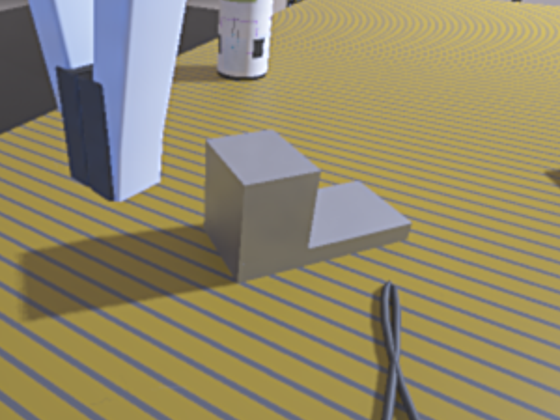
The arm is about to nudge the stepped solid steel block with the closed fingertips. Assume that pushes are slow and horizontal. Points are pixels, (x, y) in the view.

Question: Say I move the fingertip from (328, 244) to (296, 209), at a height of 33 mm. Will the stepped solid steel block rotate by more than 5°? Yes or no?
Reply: No
